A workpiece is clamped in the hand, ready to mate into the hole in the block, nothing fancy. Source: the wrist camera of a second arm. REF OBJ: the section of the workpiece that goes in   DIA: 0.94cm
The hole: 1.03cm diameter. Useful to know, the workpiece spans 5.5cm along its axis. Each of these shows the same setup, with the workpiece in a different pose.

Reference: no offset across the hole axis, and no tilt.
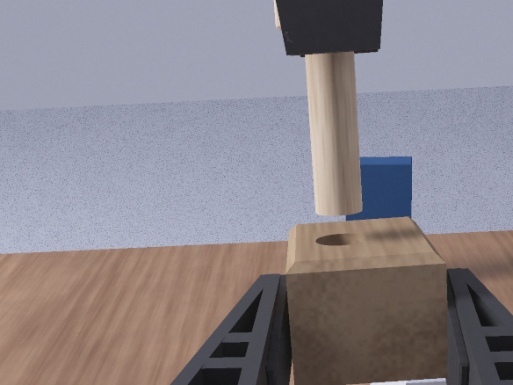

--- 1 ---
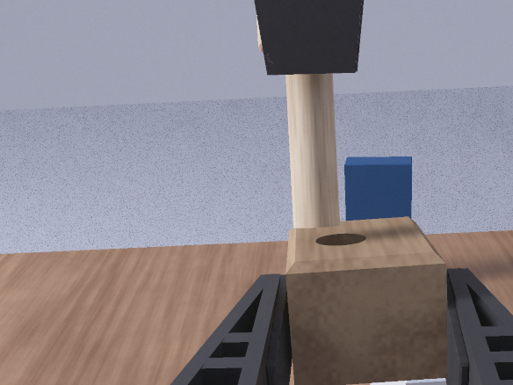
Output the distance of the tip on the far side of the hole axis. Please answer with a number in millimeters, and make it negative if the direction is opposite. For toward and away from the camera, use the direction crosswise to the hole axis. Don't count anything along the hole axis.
0.2
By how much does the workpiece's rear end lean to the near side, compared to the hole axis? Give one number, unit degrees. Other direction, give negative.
-10.1

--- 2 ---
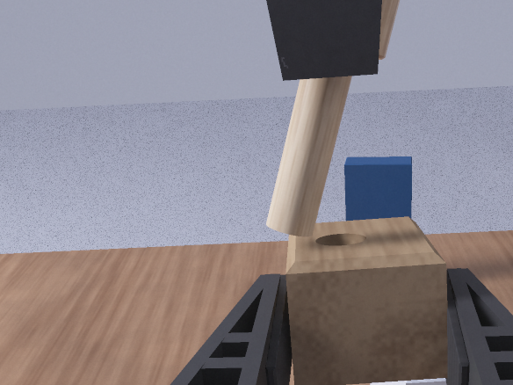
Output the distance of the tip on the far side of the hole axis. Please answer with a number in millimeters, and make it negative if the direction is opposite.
-3.2
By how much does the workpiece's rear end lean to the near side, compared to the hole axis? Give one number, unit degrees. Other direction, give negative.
-0.5

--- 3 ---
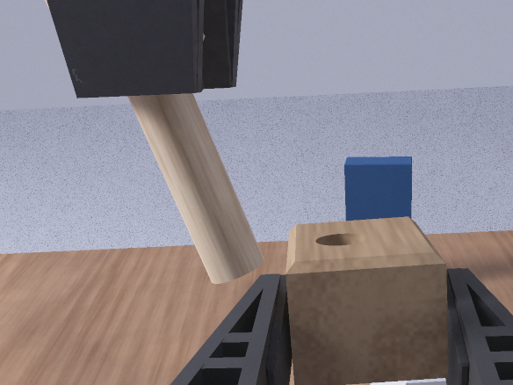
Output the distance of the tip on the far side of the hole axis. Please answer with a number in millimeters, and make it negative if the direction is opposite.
-26.6
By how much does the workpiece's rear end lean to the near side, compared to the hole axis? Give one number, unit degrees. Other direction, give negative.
1.1

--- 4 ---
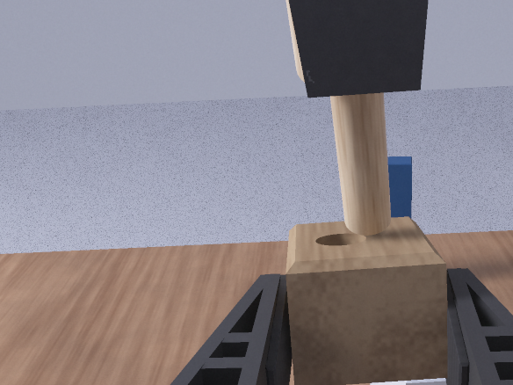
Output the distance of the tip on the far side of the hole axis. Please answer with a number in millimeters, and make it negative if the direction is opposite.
1.9
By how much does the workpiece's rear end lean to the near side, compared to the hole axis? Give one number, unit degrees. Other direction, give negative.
30.1

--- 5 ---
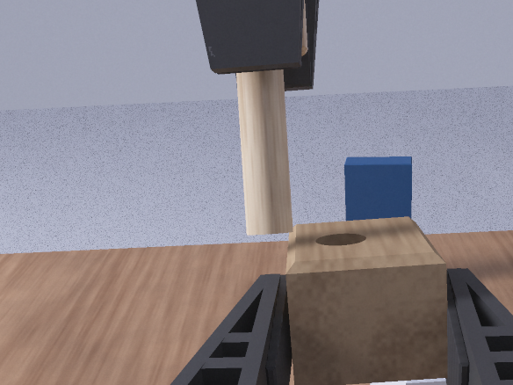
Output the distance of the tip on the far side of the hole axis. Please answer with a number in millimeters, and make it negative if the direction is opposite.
0.5
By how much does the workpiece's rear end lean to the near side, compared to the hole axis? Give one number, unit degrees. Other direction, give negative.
-10.4

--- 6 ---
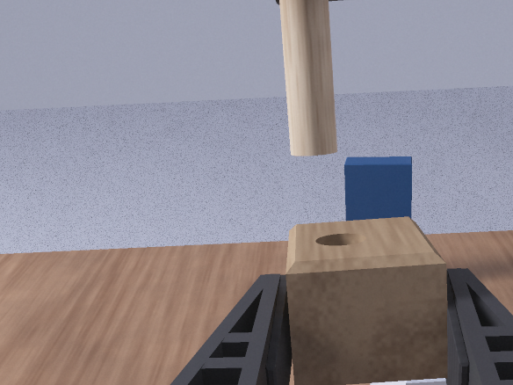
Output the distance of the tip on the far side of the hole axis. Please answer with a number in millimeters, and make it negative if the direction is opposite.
2.9
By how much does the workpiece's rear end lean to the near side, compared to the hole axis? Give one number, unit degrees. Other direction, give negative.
0.0

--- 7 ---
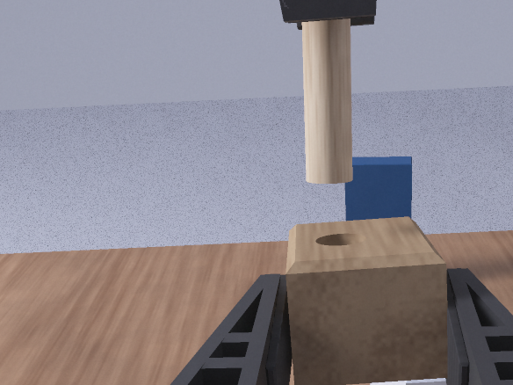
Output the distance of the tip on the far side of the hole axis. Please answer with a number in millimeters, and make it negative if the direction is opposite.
2.9
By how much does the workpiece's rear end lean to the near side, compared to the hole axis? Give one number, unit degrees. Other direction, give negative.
-0.3
